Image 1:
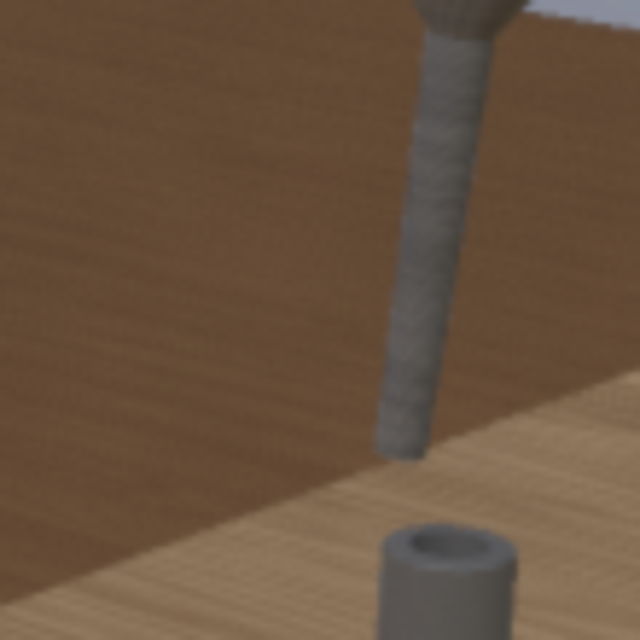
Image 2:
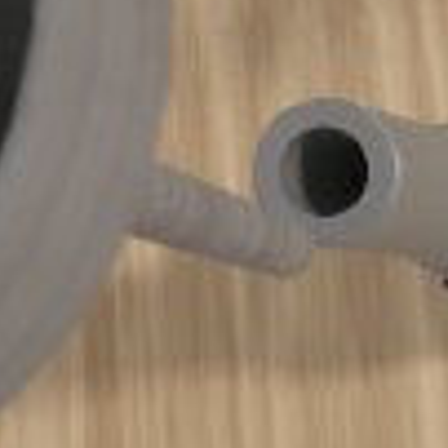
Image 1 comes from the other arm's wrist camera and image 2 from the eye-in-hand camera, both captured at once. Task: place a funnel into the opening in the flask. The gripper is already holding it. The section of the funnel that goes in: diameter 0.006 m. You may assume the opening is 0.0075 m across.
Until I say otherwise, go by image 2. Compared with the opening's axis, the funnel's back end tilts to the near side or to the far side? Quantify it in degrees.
Far side, 1°
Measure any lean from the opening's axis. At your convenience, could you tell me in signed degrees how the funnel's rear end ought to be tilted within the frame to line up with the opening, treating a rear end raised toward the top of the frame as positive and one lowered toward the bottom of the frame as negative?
-5°
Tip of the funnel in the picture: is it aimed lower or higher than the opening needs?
lower
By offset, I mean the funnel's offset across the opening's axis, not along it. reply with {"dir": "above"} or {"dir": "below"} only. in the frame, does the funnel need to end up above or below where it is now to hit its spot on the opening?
{"dir": "above"}
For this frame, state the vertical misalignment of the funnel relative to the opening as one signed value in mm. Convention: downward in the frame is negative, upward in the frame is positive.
-7 mm
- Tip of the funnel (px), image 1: (400, 452)
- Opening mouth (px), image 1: (450, 544)
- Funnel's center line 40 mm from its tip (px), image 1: (463, 18)
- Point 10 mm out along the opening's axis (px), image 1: (457, 438)
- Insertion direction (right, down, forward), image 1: [-0.05, 0.95, 0.32]
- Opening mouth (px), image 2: (322, 171)
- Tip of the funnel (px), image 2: (283, 248)
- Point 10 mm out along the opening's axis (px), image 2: (273, 161)
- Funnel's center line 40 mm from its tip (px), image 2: (24, 156)
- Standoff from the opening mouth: 7 mm
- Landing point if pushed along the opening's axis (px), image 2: (318, 252)
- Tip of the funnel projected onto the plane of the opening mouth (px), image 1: (395, 526)
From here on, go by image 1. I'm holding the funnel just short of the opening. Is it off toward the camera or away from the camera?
It's off away from the camera.
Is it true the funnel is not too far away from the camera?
No
